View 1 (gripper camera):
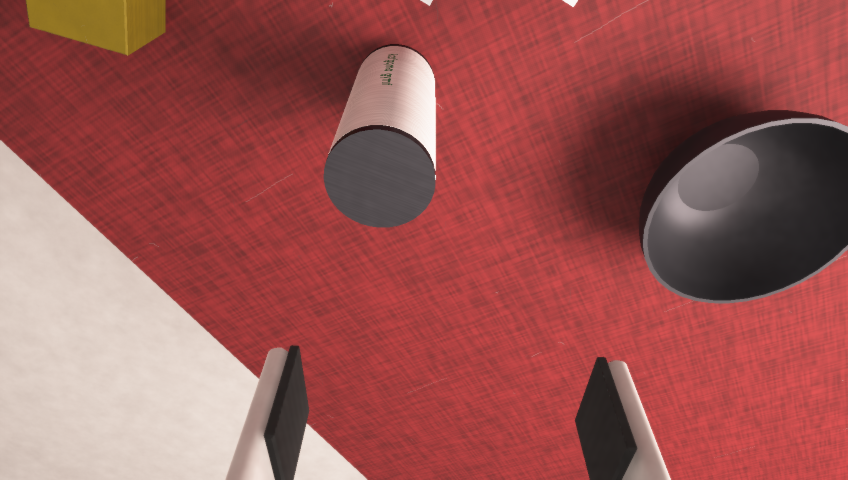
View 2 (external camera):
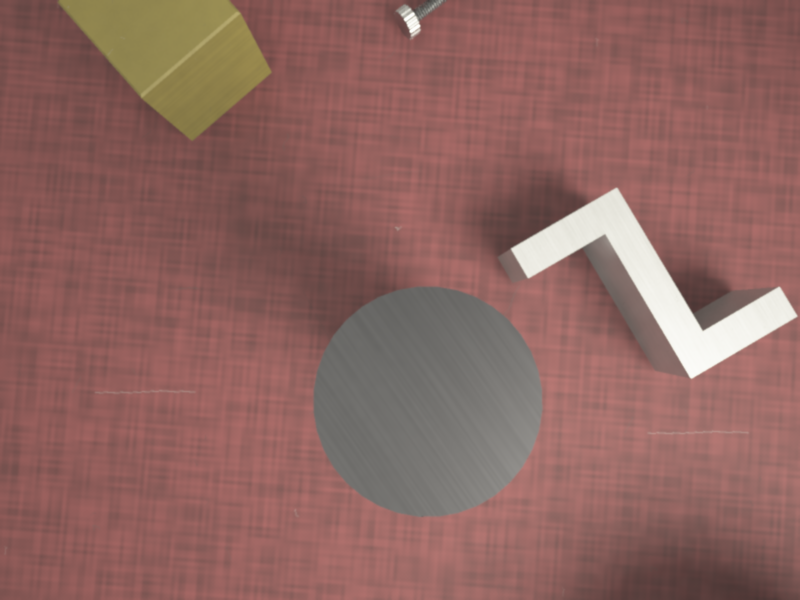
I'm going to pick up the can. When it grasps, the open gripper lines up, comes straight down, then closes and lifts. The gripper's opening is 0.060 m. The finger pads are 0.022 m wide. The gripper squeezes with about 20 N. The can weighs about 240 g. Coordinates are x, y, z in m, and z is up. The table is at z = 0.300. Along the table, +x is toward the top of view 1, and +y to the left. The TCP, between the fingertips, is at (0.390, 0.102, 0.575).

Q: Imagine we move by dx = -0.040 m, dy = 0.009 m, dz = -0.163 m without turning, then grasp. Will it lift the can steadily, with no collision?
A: No.

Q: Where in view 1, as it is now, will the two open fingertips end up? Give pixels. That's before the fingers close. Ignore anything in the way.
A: (361, 172) and (478, 177)

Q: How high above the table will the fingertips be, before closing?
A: 0.112 m

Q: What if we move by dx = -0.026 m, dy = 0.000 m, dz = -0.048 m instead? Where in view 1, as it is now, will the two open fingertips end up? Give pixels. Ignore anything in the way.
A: (346, 308) and (534, 315)

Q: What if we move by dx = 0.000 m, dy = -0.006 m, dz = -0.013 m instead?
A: (343, 333) and (597, 342)

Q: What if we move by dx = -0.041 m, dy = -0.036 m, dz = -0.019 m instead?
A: (460, 418) and (666, 426)

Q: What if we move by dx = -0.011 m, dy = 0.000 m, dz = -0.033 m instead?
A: (334, 307) and (549, 315)
